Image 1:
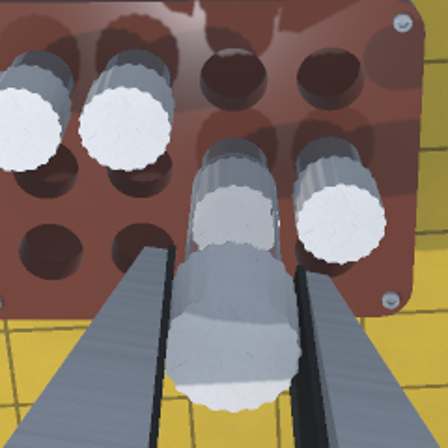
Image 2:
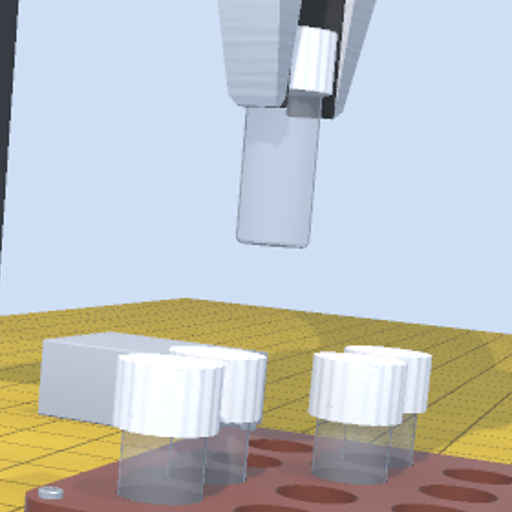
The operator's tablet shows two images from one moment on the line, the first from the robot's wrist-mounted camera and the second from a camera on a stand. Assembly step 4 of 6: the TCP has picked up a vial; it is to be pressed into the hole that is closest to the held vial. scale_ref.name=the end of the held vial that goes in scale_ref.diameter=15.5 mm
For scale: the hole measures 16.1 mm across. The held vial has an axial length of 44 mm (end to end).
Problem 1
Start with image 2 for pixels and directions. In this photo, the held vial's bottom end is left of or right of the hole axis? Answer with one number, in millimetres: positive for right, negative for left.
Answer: +1

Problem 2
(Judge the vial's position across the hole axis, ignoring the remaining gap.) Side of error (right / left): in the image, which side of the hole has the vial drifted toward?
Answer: Right
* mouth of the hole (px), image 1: [233, 80]
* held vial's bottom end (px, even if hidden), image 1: [234, 188]
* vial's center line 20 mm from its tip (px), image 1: [233, 252]
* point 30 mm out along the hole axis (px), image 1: [234, 140]
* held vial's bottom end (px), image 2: [272, 245]
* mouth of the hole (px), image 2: [245, 459]
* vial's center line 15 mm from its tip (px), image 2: [278, 172]
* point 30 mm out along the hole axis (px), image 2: [258, 320]
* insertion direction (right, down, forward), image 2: [-0.09, 0.99, 0.12]
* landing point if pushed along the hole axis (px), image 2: [252, 461]
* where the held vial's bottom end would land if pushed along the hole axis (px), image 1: [232, 85]

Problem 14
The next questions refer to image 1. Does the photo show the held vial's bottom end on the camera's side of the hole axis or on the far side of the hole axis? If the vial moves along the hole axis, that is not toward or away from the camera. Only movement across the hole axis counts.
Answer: far side

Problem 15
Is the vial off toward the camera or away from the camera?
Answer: away from the camera
